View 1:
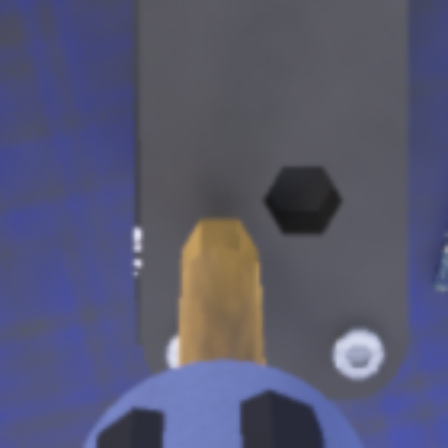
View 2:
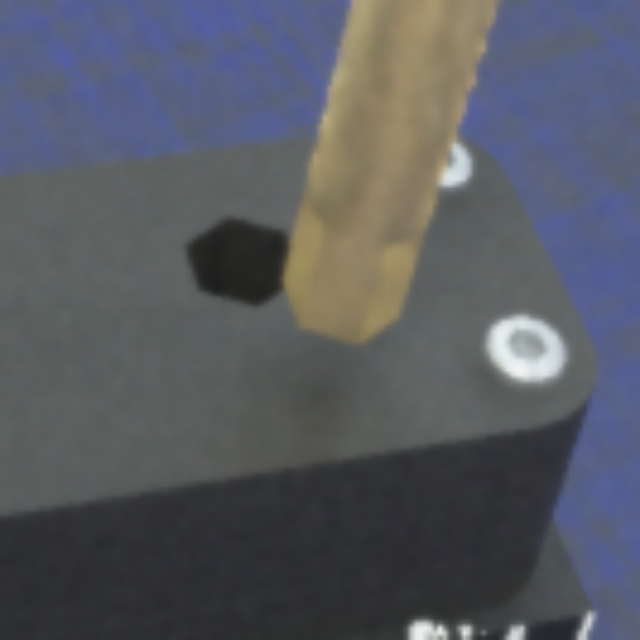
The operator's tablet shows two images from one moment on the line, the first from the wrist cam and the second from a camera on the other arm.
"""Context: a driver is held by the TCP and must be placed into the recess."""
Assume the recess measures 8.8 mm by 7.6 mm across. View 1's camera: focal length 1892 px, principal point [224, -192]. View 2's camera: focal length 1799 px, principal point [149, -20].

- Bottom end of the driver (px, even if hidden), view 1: [219, 249]
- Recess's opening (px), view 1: [302, 200]
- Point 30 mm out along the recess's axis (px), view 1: [317, 286]
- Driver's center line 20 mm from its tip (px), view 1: [220, 326]
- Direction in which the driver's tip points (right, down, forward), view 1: [-0.01, -0.14, 0.99]
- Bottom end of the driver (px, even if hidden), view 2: [338, 303]
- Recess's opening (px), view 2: [242, 260]
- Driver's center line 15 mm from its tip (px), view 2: [384, 142]
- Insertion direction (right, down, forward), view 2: [-0.04, 0.77, 0.64]
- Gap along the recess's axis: 5 mm
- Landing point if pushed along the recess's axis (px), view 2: [330, 351]
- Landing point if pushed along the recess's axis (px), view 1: [219, 235]
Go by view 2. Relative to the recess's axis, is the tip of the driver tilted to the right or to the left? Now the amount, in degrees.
Left, 4°
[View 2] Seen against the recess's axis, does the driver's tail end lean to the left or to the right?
Right
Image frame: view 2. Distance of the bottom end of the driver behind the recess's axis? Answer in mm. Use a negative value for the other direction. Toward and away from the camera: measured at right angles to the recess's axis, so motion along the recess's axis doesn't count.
-7
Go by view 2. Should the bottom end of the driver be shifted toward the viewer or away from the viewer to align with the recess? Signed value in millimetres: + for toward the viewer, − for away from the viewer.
-7
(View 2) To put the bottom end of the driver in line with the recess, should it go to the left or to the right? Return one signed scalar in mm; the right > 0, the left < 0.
-7
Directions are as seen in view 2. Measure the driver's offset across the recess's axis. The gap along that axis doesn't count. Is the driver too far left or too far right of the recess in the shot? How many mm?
Right, 7 mm
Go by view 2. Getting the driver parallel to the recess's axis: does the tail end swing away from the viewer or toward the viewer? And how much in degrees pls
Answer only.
Toward, 2°
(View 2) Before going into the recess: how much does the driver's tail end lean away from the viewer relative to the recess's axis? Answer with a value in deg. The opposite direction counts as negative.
+2
